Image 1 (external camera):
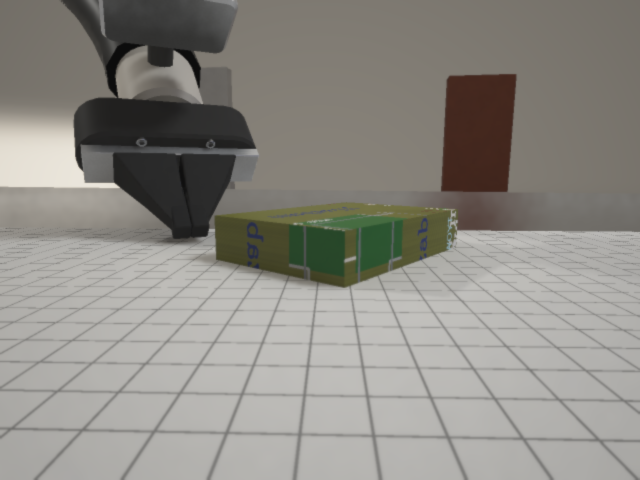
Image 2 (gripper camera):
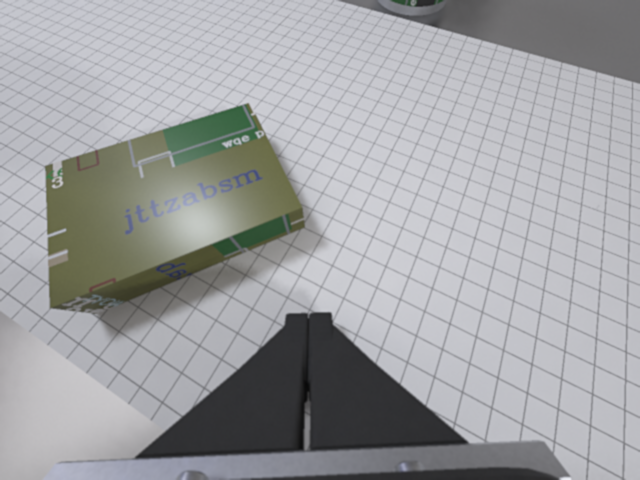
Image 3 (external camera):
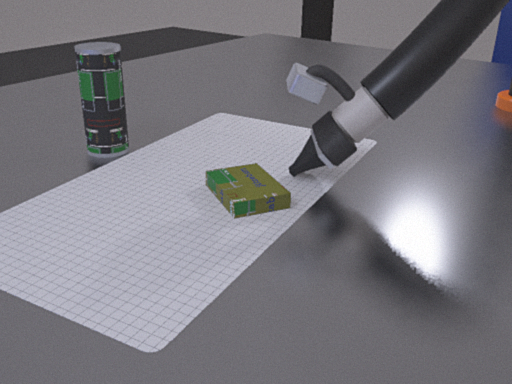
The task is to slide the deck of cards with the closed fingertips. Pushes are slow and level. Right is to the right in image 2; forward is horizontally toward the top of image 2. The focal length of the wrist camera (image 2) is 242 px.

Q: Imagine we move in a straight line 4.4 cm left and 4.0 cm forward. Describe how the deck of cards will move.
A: It slides along with almost no turn.
